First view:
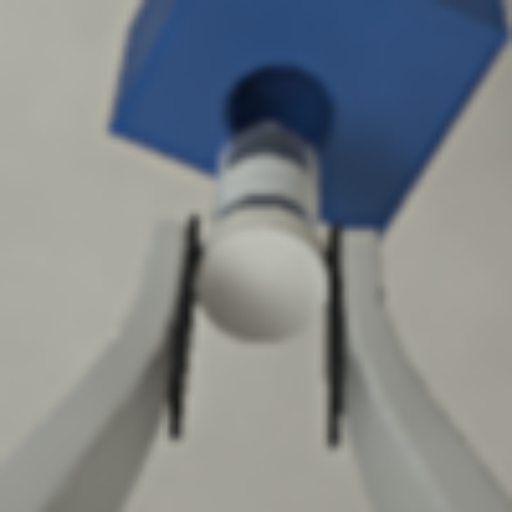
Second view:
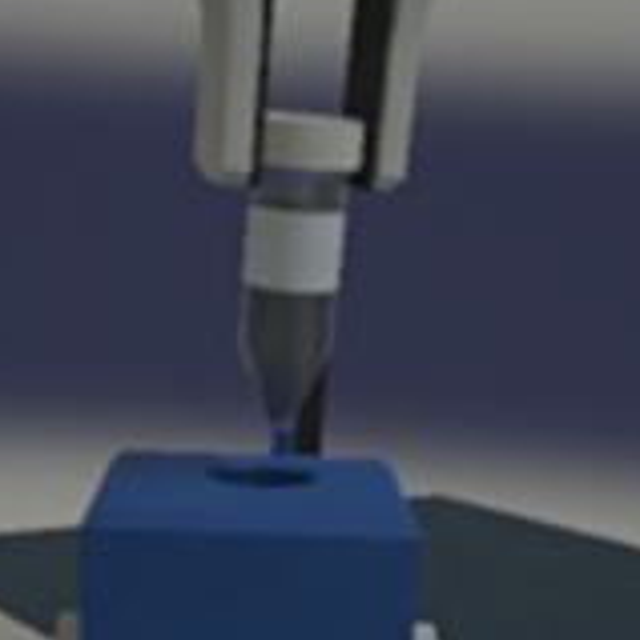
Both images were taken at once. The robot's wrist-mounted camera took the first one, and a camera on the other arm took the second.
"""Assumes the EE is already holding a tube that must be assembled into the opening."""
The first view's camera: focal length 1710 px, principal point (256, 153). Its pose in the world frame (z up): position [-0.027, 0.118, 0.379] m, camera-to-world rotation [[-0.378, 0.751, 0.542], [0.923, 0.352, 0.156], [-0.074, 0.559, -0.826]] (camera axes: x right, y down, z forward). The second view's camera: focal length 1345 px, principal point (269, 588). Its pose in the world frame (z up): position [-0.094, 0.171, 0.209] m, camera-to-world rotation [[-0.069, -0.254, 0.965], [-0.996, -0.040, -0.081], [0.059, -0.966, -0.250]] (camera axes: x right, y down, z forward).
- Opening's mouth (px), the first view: (280, 115)
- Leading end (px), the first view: (269, 134)
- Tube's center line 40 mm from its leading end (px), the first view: (262, 279)
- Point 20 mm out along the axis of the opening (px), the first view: (277, 192)
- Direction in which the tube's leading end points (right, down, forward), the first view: [0.03, -0.43, 0.90]
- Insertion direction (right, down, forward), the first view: [0.03, -0.52, 0.85]
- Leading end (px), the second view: (277, 425)
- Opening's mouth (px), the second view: (262, 473)
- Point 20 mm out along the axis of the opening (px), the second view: (268, 335)
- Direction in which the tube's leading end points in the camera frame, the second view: [-0.08, 0.92, 0.39]
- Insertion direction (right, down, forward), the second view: [-0.04, 0.95, 0.31]
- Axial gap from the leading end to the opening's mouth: 7.3 mm
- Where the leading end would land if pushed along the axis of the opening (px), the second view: (275, 475)
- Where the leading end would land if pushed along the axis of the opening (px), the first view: (270, 107)
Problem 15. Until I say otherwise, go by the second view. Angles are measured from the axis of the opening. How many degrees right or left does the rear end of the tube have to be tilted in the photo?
2.6° left.
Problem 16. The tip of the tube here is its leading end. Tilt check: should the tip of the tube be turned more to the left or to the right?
right
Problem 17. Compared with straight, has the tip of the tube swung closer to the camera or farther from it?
farther
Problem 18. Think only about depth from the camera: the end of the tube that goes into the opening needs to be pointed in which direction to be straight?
Toward the camera
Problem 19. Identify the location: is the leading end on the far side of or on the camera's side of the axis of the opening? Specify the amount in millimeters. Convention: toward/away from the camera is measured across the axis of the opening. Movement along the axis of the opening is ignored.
Camera's side, 0.6 mm
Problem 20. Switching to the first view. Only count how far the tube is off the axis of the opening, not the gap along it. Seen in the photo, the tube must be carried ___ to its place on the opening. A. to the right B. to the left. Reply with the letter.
A
